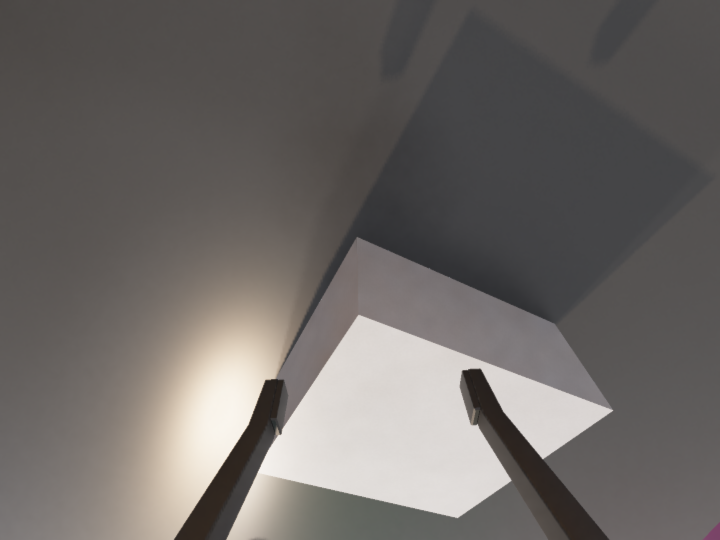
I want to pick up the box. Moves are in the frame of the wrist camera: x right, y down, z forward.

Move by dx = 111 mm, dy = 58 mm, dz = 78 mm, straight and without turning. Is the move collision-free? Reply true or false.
false
